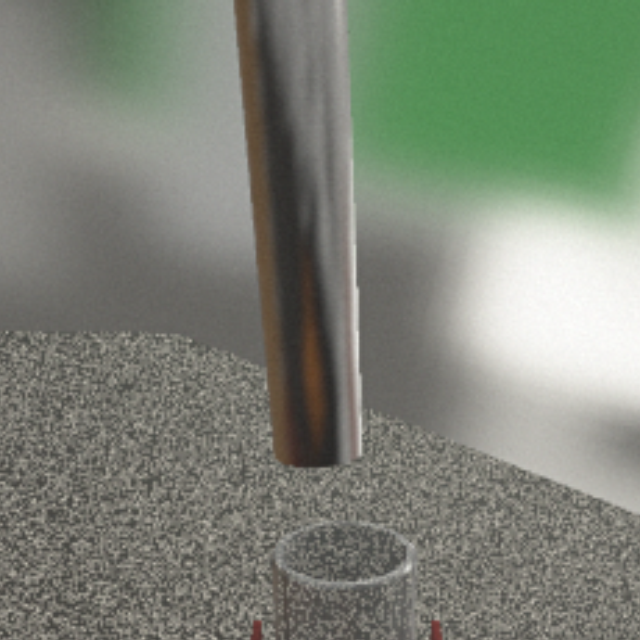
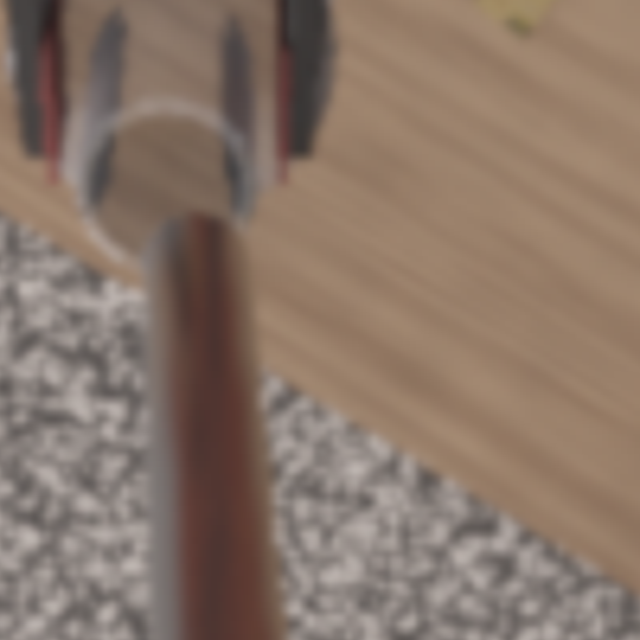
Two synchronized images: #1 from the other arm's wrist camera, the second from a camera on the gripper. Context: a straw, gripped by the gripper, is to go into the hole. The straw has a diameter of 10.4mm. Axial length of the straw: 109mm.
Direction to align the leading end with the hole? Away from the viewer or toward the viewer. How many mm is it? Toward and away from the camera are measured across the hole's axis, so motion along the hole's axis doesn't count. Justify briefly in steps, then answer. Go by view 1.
View 1: leading end at x=317, y=452, hole at x=343, y=551
View 2: leading end at x=196, y=263, hole at x=167, y=190
Let g be the gap along the axis, d the offset away from view 1's camera, and s the offset to the right in view 1
s ≈ -2.9 mm
In view 1 it looks 11.5 mm out along the axis: 0.89 g + 0.45 d + 0.01 s = 11.5
In view 2 it looks 6.4 mm out along the axis: 0.4 g + 0.91 d + 0.07 s = 6.4
Solving: g = 11.9 mm, d = 2.0 mm
=> toward, 2.0 mm
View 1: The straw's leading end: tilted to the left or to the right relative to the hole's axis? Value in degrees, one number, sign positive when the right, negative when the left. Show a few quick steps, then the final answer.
Leading end at x=317, y=452
30 mm back along its center line: x=300, y=157
If it were straight, that would be at x=310, y=158
The difference has a component of 10.1 px to the left
At about 10.17 px/mm, that's 10.1 / 10.17 = 1.0 mm
Its rear end leans asin(1.0 / 30) = 2° that way, so its leading end points to the right
=> 2
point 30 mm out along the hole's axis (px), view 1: x=341, y=291
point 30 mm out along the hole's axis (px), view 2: x=161, y=333
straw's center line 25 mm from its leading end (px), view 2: x=204, y=398
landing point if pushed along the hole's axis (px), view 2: x=197, y=210
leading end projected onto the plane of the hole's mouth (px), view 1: x=320, y=544
